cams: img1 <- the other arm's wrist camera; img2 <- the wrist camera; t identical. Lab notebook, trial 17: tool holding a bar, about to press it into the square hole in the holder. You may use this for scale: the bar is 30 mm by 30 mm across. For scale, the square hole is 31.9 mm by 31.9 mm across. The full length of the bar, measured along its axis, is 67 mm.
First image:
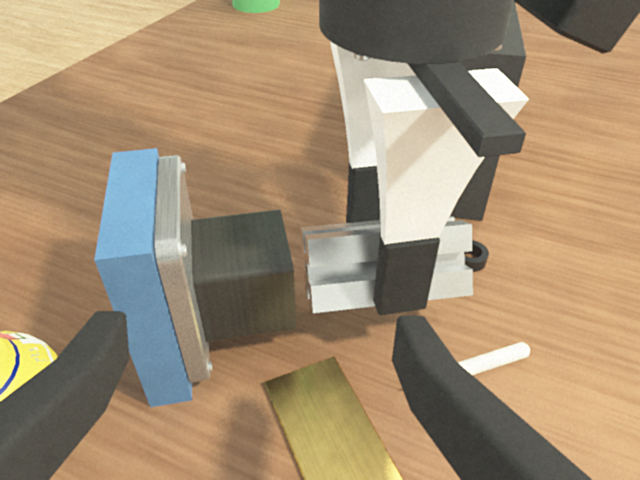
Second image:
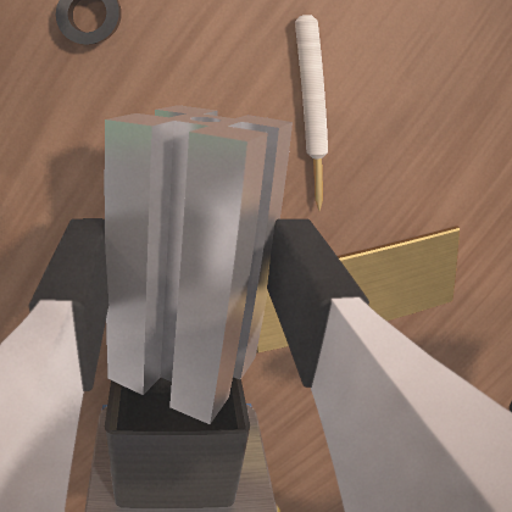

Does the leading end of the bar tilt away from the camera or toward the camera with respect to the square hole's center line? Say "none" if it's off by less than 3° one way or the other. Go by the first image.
none

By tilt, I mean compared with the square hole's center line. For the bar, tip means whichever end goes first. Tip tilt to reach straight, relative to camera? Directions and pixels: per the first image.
2° toward the camera.

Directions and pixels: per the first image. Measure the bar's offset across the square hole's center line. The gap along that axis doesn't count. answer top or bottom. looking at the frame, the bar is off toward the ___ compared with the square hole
bottom

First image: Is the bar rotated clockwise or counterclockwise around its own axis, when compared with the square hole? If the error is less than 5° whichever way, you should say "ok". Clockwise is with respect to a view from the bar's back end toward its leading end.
Clockwise

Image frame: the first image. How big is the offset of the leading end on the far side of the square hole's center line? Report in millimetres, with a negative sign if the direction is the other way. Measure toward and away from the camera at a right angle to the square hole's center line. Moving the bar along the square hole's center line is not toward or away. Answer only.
-2.4

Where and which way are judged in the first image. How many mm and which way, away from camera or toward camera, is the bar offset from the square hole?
2.4 mm toward the camera.

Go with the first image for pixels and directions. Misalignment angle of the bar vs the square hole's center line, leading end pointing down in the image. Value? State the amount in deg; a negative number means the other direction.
-2

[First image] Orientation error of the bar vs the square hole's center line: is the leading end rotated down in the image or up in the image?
Up

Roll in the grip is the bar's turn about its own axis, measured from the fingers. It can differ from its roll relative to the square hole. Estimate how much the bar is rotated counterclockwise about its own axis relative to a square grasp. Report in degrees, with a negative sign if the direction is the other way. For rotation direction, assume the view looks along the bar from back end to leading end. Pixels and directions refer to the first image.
-31

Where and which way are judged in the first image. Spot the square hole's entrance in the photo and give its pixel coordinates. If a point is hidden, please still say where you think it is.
(288, 268)

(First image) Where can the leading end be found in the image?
(306, 267)

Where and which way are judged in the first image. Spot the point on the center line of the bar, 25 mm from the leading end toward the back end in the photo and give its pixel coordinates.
(364, 262)

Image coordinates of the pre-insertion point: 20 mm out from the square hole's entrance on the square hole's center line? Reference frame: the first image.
(334, 262)

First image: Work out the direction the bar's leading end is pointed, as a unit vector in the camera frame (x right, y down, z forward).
[-0.99, 0.09, -0.11]

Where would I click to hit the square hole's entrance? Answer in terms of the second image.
(176, 385)

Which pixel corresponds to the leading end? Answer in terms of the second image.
(185, 368)

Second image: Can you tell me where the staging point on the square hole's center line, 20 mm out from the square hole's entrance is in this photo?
(177, 330)

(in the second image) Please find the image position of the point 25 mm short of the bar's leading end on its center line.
(192, 292)

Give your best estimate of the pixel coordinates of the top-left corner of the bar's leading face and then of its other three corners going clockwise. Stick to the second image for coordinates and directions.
(108, 378), (165, 325), (255, 357), (209, 424)

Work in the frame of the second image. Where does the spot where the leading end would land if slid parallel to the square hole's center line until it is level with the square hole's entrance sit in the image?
(184, 388)

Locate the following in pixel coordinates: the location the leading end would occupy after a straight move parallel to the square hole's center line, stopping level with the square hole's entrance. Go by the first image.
(288, 270)

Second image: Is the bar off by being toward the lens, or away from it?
Toward the lens, 1.1 mm.

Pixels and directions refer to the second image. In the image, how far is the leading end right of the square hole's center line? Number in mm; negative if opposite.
2.3
